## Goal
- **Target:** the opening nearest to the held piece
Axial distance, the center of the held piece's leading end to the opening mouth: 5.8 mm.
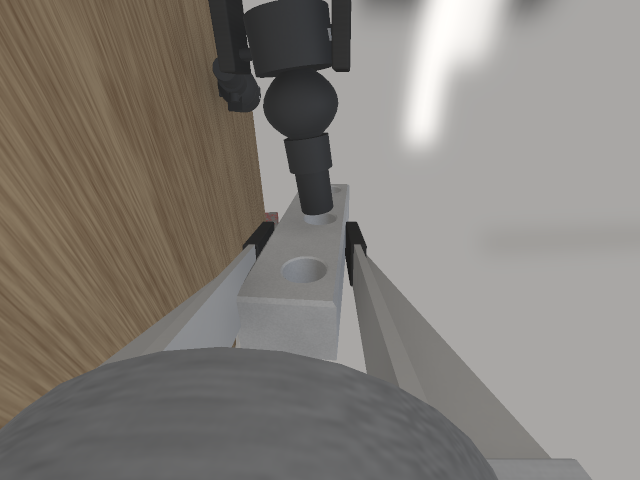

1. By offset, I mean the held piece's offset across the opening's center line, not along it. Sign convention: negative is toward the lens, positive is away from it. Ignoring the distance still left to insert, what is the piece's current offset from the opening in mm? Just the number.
-2.1
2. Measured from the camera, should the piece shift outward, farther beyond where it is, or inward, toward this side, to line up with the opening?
Outward
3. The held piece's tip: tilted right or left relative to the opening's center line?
right
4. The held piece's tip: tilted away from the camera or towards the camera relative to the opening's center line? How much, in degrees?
towards, 1°
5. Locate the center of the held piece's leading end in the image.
(317, 209)
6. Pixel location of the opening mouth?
(320, 217)
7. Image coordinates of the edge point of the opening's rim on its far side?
(320, 211)
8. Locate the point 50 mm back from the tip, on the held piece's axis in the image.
(301, 106)
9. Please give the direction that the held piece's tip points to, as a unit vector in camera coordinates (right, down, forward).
[0.14, 0.88, 0.45]
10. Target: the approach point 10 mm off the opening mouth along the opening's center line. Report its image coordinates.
(319, 200)
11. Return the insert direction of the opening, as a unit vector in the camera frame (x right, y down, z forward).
[0.02, 0.88, 0.47]
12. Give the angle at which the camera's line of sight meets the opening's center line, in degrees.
67°
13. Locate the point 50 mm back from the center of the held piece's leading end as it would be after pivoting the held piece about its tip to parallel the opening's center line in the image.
(314, 105)
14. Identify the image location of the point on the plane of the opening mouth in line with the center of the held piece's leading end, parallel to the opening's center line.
(318, 219)
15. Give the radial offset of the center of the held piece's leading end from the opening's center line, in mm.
2.5 mm
